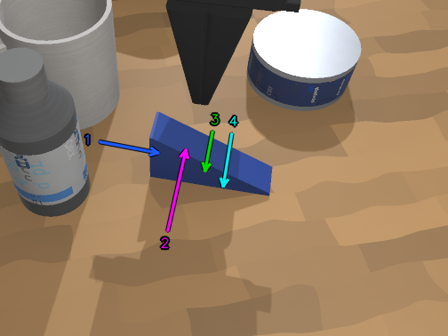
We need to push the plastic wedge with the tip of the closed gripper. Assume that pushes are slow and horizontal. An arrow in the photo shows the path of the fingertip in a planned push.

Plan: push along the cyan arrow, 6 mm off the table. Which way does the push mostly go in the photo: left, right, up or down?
down

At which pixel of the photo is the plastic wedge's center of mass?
(195, 157)

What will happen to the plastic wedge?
It slides, and turns clockwise by about 40° (seen from above).
